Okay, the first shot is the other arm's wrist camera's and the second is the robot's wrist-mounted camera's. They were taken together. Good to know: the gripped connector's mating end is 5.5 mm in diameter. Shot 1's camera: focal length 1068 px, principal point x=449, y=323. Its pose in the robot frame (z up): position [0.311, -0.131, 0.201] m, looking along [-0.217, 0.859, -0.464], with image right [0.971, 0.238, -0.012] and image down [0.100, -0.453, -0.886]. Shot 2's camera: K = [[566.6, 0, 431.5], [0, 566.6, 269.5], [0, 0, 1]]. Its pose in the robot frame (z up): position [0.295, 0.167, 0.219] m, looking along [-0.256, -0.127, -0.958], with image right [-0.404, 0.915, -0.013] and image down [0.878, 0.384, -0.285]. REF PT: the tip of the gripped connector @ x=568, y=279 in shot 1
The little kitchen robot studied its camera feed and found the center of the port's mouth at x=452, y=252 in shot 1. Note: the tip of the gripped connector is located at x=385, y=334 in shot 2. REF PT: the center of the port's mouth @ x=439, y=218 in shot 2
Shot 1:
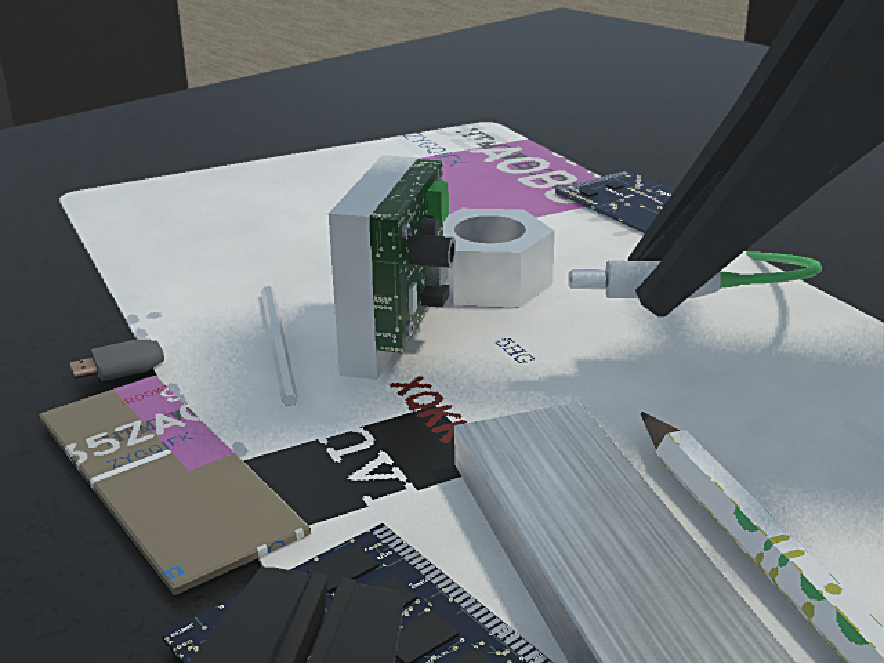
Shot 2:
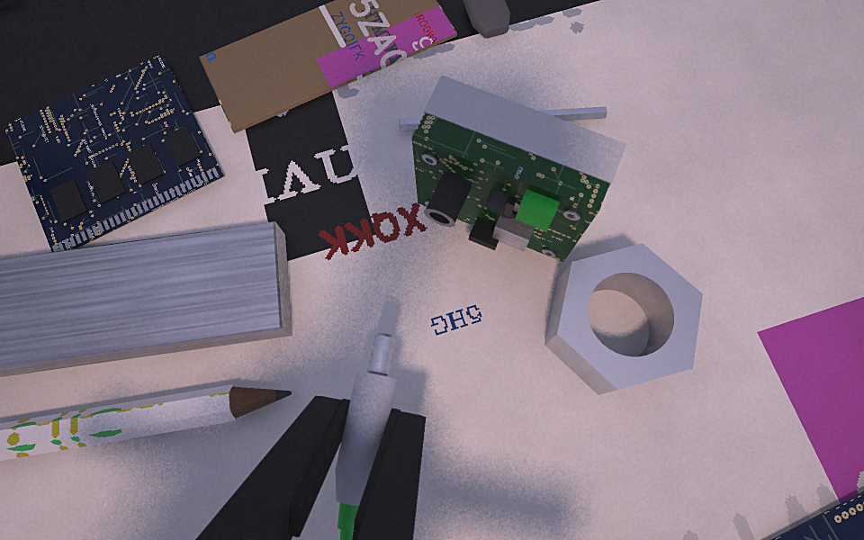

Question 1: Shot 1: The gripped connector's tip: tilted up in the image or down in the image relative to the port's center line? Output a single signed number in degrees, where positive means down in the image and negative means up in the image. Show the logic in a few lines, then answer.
Tip at x=568, y=279
30 mm back along its center line: x=674, y=279
If it were straight, that would be at x=676, y=289
The difference has a component of 9.3 px up in the image
At about 3.57 px/mm, that's 9.3 / 3.57 = 2.6 mm
Its tail end leans asin(2.6 / 30) = 5° that way, so its tip points down in the image
So: 5

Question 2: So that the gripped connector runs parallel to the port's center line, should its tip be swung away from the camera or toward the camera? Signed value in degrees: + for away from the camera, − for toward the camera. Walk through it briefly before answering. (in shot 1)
If it were straight, the gripped connector would be seen about 84° from end-on
It's seen about 96° from end-on
Its tail end leans 96 - 84 = 12° away from the camera, so its tip points toward the camera
So: 12

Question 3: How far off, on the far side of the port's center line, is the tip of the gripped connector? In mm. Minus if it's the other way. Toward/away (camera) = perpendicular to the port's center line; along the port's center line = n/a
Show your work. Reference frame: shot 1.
Shot 1: tip at x=568, y=279, port at x=452, y=252
Shot 2: tip at x=385, y=334, port at x=439, y=218
Let g be the gap along the axis, d the offset away from shot 1's camera, and s the offset downward in shot 1
s ≈ 4.6 mm
In shot 1 it looks 33.6 mm out along the axis: 0.98 g + 0.22 d = 33.6
In shot 2 it looks 0.2 mm across the axis (right is positive): 0.96 d - 0.27 s = 0.2
Solving: g = 33.9 mm, d = 1.5 mm
So: 1.5

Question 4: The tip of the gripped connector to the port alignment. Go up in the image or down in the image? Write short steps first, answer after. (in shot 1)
Tip at x=568, y=279, port at x=452, y=252
Gap along the axis ≈ 34.1 mm
Pushed straight in, it lands at x=451, y=268
Its miss has a component of 16.0 px down in the image
Scale that way ≈ 3.46 px/mm
Offset = 16.0 / 3.46 = 4.6 mm
So: Up
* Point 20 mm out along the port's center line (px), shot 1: x=520, y=258
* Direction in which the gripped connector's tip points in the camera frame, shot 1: [-1.00, 0.00, 0.01]
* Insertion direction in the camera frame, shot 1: [-0.97, -0.10, 0.22]
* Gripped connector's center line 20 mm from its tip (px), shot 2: x=369, y=411
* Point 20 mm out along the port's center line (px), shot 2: x=408, y=283
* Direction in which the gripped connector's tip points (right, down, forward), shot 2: [0.18, -0.95, 0.27]
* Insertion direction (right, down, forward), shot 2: [0.40, -0.88, 0.26]
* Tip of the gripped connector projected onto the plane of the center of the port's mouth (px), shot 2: x=437, y=223
